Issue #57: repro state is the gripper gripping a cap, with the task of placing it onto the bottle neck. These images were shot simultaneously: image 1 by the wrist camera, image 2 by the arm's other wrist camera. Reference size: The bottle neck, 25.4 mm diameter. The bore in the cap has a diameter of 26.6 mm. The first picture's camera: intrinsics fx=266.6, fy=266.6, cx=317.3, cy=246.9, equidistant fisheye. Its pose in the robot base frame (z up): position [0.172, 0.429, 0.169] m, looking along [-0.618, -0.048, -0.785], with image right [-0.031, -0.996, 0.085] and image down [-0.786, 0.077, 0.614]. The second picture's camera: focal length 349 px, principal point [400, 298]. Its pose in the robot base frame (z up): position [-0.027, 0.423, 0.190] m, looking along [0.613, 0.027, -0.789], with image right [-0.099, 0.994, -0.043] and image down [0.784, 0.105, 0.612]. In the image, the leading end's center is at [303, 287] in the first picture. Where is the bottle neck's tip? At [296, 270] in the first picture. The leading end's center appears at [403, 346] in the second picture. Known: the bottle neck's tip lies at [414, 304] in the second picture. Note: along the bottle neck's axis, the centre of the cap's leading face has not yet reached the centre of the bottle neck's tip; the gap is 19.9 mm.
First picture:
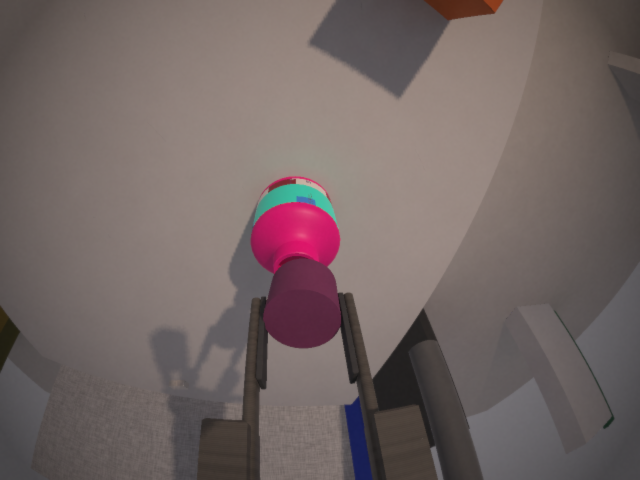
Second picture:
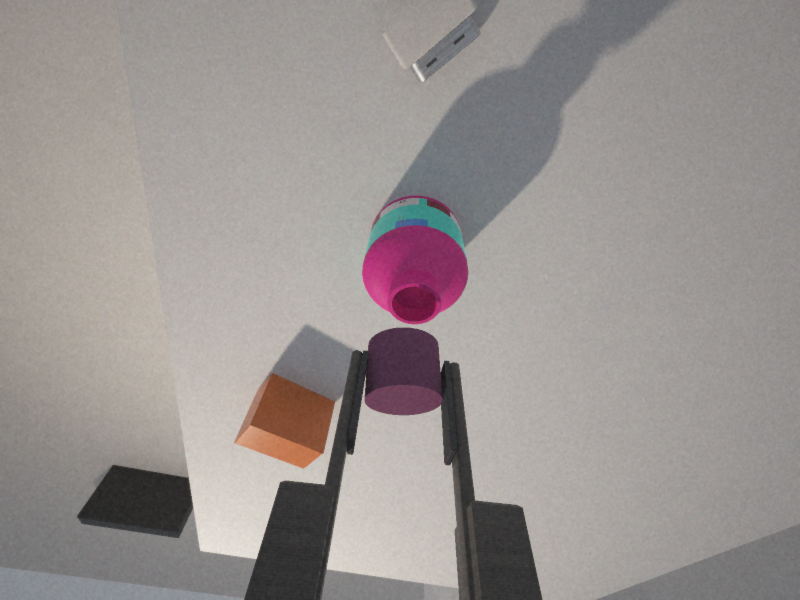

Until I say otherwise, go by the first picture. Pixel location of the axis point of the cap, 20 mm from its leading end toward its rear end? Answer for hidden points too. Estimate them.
[302, 314]
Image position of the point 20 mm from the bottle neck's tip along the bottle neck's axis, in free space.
[297, 298]
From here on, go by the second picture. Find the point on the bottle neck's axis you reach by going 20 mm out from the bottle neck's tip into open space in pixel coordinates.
[413, 334]
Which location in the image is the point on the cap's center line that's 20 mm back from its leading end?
[403, 390]
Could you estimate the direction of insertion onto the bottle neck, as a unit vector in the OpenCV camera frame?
[0.04, -0.61, 0.79]
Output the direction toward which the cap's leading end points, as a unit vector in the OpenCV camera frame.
[0.00, -0.79, 0.62]
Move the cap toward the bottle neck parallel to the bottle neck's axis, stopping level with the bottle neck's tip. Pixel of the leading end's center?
[404, 316]
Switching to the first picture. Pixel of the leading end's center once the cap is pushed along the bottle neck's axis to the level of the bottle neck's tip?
[302, 259]
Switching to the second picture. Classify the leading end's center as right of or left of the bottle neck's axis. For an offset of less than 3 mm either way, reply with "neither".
Left
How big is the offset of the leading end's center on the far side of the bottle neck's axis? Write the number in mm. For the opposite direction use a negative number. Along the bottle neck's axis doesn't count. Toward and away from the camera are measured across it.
7.2
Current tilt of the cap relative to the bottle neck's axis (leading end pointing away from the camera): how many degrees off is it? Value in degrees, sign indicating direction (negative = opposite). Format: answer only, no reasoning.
-14
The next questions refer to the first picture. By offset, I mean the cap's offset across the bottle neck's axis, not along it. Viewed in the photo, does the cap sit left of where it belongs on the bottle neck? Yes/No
No
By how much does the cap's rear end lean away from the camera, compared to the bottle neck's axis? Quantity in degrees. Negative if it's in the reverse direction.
-14
